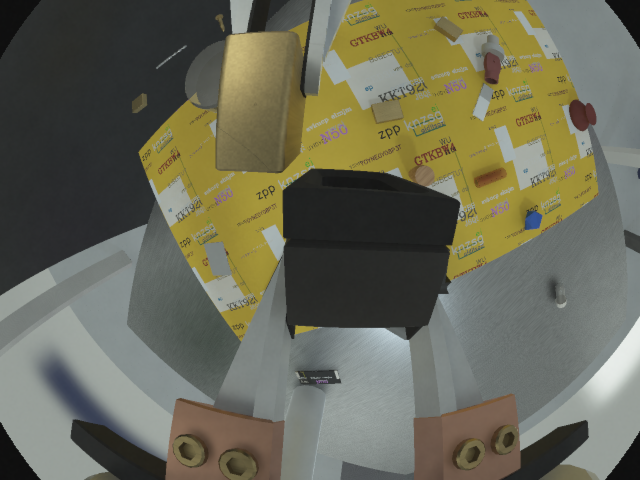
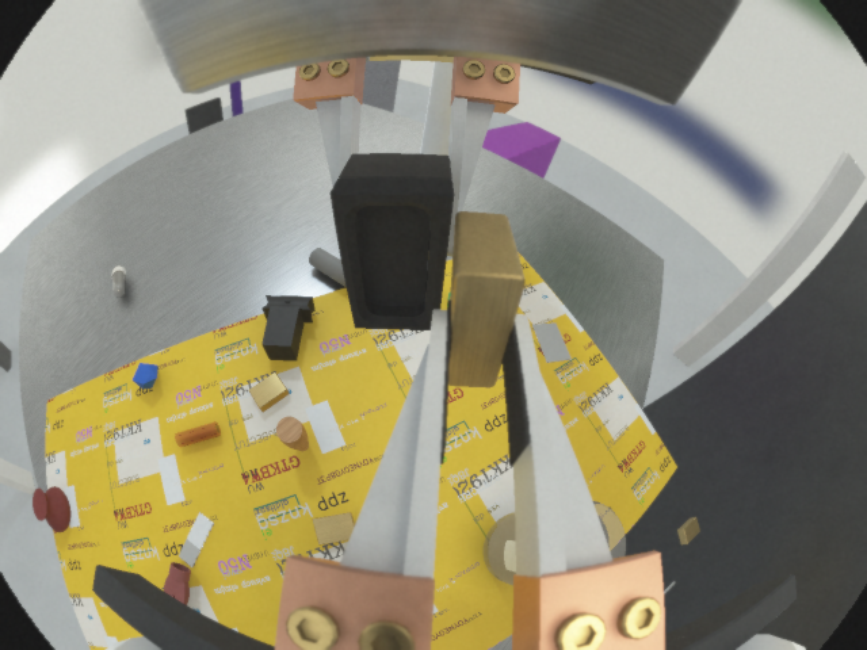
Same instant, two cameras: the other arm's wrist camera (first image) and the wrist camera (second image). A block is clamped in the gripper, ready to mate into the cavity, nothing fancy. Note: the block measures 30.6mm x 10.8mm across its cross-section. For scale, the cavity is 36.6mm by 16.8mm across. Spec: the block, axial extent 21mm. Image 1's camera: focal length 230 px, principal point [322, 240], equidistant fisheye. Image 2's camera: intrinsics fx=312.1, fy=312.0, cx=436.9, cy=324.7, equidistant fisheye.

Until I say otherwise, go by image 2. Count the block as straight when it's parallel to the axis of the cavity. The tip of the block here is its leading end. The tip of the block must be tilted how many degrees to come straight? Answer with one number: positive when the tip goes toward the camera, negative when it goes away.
+5.4°

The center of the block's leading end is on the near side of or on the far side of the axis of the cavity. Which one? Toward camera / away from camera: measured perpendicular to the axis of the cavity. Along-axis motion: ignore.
near side

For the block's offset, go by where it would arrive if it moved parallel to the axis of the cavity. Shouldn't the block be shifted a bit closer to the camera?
No

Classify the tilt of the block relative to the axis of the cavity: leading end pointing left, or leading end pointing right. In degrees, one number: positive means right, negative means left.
4.0

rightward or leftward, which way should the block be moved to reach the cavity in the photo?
leftward

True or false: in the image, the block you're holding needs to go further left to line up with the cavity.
True

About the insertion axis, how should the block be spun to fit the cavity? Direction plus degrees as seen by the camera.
CW 2.8°

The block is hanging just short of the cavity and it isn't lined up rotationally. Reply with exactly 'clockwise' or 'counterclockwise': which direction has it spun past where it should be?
counterclockwise
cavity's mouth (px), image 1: [358, 176]
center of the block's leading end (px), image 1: [268, 159]
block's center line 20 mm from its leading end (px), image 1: [277, 64]
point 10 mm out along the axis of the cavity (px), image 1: [360, 132]
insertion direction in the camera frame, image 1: [-0.04, 0.93, 0.36]
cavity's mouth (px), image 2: [393, 275]
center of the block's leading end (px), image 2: [475, 272]
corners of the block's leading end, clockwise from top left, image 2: [455, 210], [509, 214], [489, 320], [448, 317]
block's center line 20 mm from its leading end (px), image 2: [479, 338]
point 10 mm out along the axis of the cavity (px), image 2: [389, 305]
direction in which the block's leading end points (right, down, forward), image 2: [0.05, -0.73, 0.69]
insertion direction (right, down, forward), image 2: [-0.02, -0.79, 0.61]
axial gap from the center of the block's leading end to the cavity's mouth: 3.4 mm
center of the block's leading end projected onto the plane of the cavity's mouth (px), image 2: [473, 262]
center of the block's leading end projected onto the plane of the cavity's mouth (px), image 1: [268, 175]
